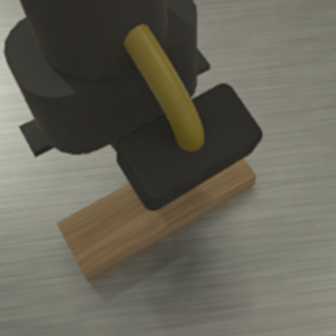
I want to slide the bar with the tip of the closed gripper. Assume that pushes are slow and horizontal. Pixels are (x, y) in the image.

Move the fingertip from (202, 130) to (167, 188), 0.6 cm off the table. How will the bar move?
It slides, and turns clockwise by about 10° (seen from above).
